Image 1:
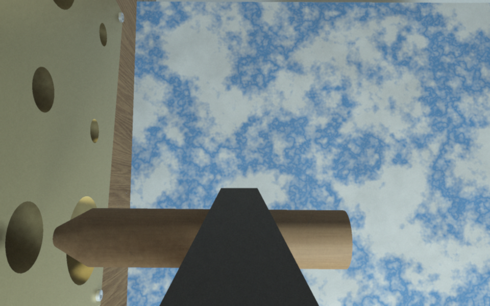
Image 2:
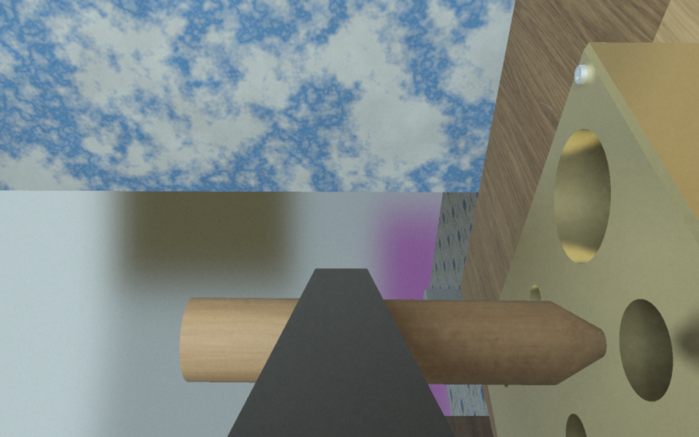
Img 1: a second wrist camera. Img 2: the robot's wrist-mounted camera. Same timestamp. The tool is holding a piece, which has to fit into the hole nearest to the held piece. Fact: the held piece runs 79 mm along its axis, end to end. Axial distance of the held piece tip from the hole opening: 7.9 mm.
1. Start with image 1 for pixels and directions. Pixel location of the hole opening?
(25, 236)
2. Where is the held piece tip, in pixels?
(57, 236)
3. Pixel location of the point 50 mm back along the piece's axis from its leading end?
(238, 238)
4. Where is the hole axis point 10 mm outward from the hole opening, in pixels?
(62, 236)
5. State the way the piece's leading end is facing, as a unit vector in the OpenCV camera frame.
[-1.00, -0.01, 0.00]
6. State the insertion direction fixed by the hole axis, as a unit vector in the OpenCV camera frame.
[-1.00, 0.00, 0.00]
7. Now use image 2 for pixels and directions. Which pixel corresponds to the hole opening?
(643, 349)
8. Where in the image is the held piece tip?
(600, 342)
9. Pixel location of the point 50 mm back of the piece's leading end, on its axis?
(342, 340)
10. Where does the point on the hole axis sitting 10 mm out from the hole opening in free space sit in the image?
(591, 349)
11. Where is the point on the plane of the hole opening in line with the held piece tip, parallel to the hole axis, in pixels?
(640, 343)
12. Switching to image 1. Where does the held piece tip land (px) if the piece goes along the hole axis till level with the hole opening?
(28, 236)
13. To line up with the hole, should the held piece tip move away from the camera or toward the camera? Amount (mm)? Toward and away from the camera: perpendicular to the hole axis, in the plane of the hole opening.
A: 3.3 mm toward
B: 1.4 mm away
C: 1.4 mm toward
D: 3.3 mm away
C
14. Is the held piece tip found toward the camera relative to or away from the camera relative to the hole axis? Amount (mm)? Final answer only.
Away, 1.4 mm
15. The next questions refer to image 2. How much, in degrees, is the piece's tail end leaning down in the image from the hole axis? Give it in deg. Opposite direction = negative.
0
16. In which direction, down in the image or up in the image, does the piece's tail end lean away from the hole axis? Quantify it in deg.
0°
